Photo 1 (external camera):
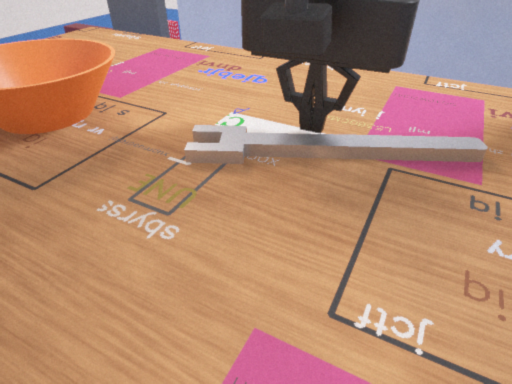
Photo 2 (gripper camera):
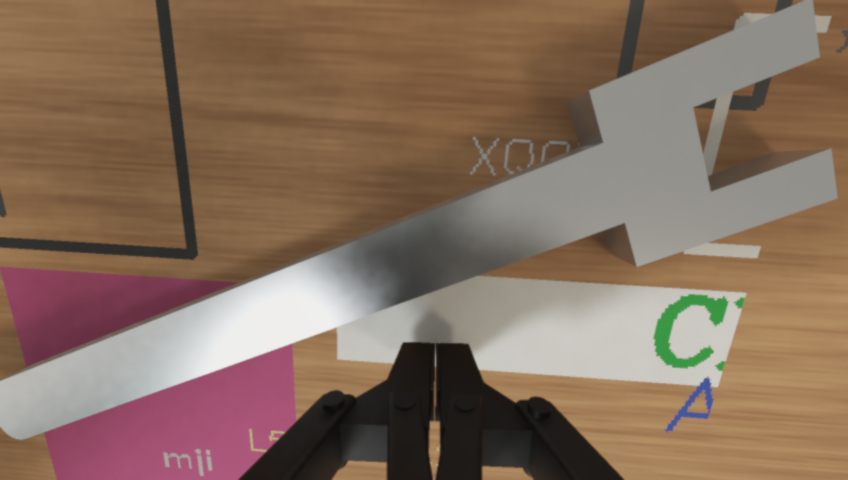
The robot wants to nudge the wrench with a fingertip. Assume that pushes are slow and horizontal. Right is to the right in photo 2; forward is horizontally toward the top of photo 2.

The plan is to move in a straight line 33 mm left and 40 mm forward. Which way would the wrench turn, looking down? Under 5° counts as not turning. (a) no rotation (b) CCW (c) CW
c
